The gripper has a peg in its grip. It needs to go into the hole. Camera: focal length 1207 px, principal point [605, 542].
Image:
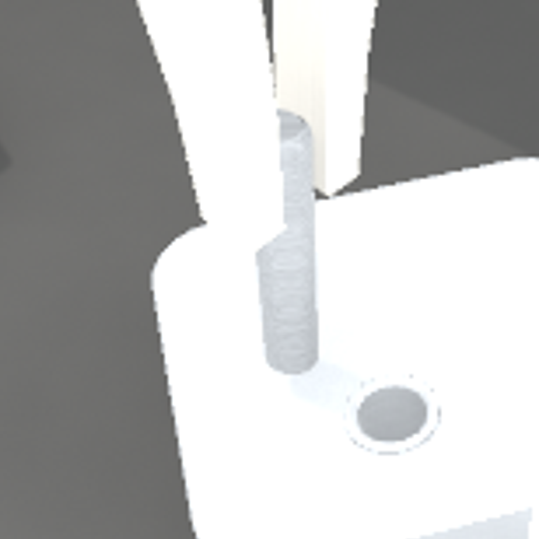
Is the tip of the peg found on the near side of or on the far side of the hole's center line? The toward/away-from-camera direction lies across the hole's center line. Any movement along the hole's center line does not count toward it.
Far side
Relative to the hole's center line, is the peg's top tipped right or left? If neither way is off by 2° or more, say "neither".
Right
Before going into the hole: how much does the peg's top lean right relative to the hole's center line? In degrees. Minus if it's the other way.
9
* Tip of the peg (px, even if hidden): [292, 358]
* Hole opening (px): [391, 410]
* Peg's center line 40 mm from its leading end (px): [281, 174]
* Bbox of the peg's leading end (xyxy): [272, 344, 311, 373]
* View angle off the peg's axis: 39°
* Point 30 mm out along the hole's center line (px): [362, 284]
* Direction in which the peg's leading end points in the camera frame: [-0.18, 0.51, 0.84]
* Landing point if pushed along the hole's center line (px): [294, 366]
